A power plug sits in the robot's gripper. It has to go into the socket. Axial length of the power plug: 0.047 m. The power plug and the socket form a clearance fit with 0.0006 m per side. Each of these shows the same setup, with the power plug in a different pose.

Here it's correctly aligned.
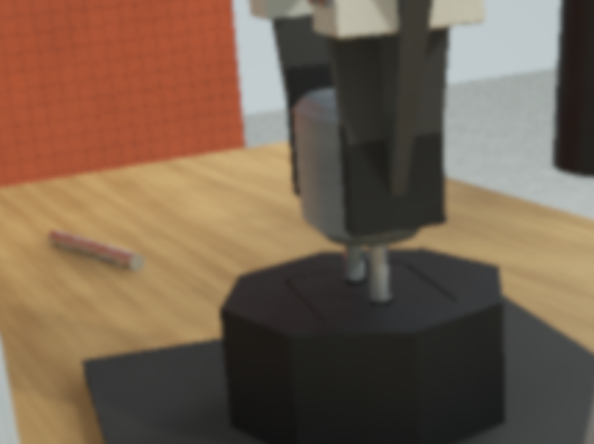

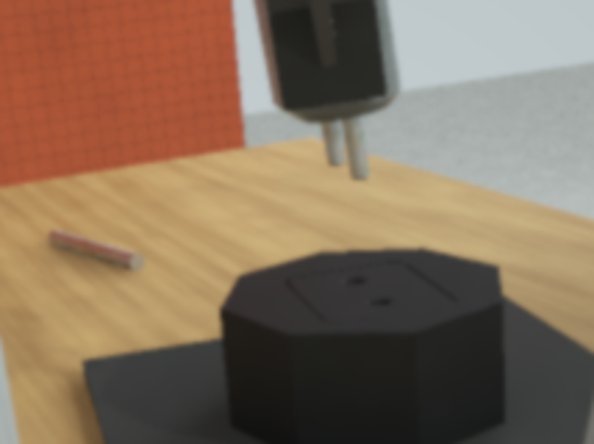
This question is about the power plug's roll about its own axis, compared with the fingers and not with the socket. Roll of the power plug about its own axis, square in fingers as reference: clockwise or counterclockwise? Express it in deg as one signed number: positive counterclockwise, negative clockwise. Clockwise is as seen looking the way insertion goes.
17

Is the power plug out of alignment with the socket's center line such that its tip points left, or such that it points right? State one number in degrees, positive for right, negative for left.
6

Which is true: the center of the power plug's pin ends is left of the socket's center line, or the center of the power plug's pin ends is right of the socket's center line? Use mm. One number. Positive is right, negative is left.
-2.8

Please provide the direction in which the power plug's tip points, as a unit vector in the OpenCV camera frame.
[0.19, 0.92, 0.35]

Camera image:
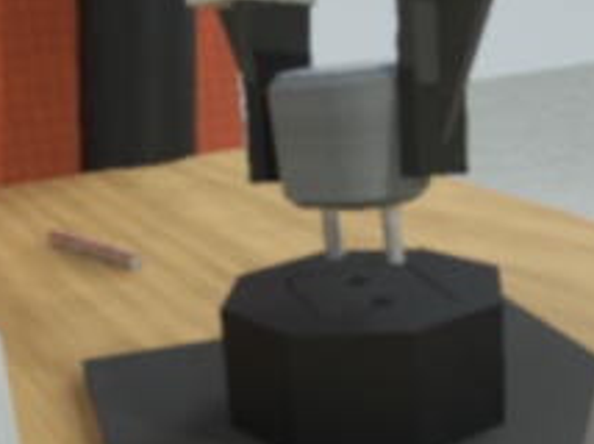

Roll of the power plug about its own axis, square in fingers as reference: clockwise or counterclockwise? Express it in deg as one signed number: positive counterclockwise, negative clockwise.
-6

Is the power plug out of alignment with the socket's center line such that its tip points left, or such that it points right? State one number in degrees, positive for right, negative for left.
4

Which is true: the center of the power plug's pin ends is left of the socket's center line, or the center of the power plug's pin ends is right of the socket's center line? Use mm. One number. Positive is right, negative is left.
-0.2

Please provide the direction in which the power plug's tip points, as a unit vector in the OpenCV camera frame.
[0.14, 0.95, 0.28]

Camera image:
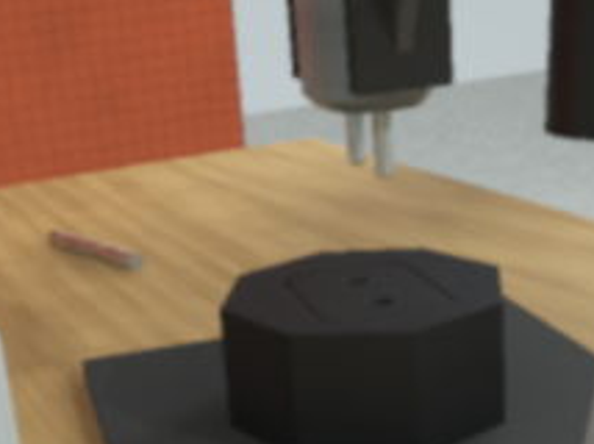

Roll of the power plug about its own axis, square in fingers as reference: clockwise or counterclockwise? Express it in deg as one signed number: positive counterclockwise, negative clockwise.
0

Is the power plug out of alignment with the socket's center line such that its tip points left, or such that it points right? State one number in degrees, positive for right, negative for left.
0

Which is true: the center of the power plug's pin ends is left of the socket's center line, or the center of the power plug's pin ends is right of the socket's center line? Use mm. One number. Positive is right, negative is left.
2.3

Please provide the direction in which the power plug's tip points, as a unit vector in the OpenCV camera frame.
[0.08, 0.95, 0.31]

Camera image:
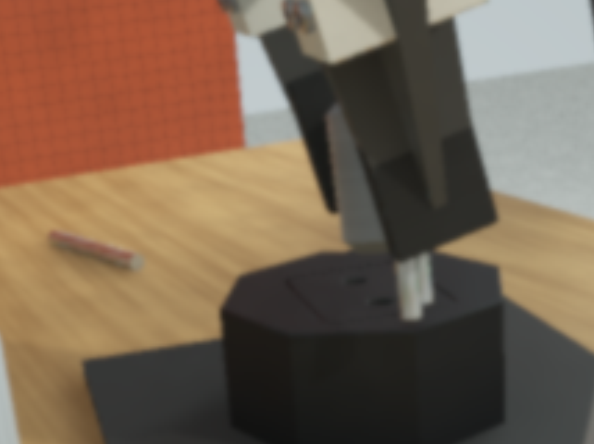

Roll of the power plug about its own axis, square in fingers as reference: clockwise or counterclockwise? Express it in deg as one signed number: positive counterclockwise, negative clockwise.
-28

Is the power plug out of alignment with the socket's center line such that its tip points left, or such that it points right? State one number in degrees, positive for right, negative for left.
4

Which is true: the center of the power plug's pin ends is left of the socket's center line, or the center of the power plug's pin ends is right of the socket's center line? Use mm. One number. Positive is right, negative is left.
11.4

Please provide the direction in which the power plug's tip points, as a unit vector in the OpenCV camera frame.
[0.14, 0.98, 0.17]

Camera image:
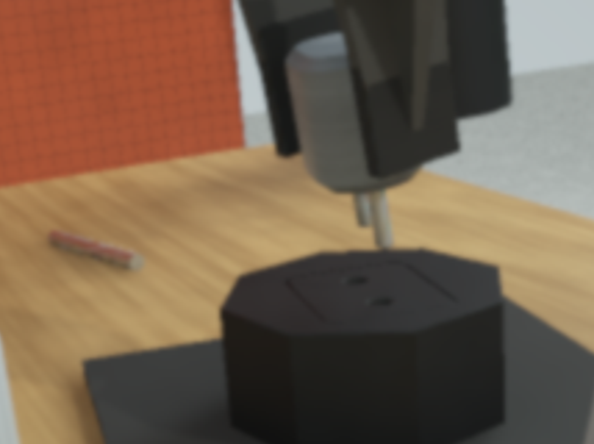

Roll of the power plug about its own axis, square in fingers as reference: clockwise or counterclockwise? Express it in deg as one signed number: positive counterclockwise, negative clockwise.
-19

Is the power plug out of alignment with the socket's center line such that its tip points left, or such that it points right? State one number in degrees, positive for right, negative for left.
6

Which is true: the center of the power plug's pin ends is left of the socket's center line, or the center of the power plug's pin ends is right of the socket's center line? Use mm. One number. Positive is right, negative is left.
2.6

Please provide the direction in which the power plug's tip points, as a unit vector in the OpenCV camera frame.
[0.18, 0.91, 0.37]

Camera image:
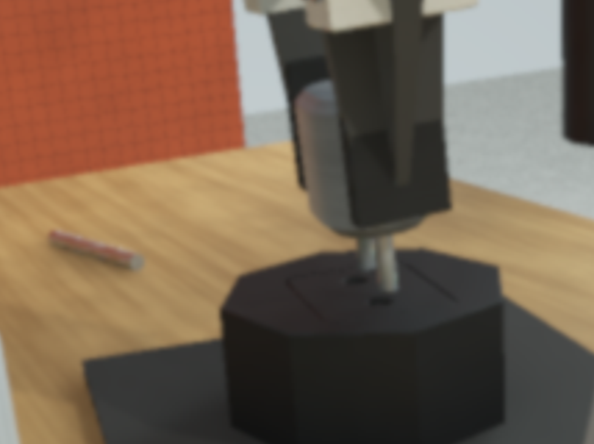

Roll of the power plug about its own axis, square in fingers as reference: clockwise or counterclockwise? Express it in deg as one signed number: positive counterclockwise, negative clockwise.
-3

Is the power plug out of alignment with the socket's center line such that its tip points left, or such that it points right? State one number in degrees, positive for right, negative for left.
3

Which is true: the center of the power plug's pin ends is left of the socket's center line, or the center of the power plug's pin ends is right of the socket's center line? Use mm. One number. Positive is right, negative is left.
2.7

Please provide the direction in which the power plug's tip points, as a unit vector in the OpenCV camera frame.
[0.14, 0.93, 0.35]

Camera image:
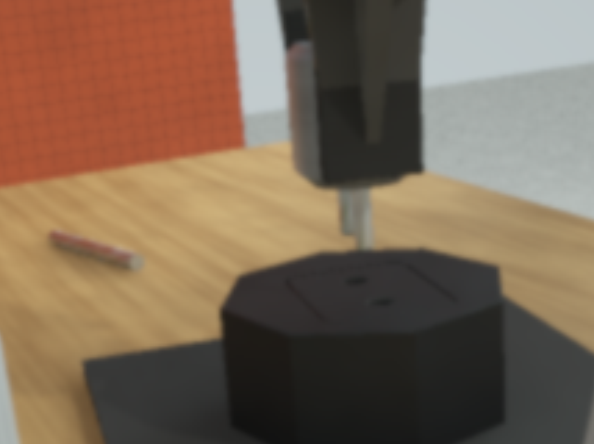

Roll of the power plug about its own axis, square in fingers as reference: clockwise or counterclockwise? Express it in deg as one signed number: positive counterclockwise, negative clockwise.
0

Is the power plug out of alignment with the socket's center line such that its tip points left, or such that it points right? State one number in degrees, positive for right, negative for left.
0

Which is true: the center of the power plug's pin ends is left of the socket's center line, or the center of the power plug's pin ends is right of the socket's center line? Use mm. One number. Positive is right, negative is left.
-1.9

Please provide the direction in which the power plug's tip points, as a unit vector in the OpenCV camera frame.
[0.08, 0.95, 0.29]
